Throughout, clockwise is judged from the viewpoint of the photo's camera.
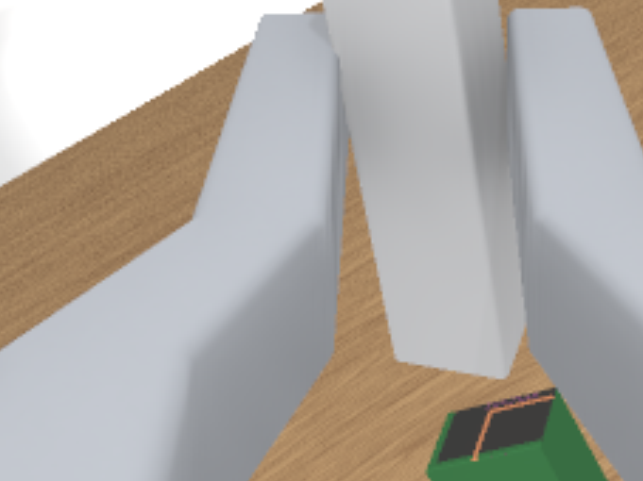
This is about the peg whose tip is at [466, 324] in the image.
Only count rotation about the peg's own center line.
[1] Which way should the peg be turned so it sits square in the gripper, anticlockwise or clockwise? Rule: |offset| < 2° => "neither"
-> anticlockwise
